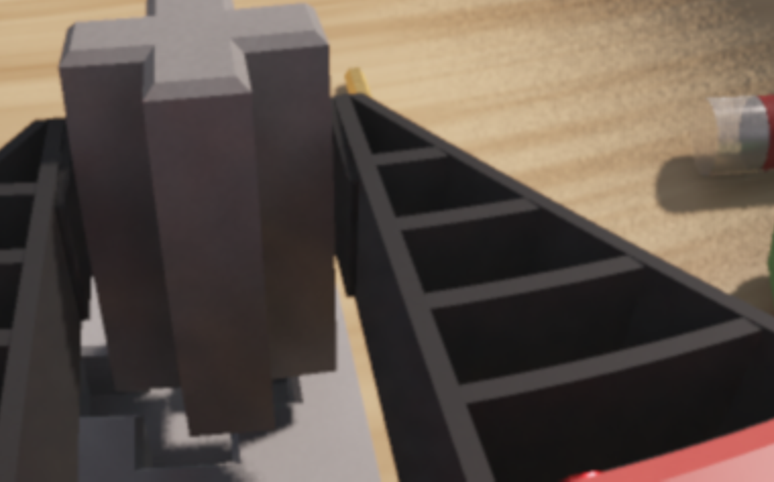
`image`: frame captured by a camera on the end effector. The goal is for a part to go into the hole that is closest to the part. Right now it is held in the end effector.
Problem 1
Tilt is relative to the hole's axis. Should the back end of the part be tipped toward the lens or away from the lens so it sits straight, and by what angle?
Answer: Toward the lens, 7°

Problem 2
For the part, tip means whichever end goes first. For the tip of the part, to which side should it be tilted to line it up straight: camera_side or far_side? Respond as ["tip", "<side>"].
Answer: ["tip", "far_side"]

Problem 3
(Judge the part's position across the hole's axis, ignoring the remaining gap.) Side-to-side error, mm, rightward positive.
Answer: 5.4 mm

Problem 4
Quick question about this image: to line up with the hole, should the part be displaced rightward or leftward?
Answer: It should be displaced leftward.

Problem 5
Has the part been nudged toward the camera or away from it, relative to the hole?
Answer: Toward it

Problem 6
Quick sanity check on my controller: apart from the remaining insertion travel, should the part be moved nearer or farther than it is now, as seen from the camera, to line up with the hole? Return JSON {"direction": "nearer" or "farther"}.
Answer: {"direction": "farther"}
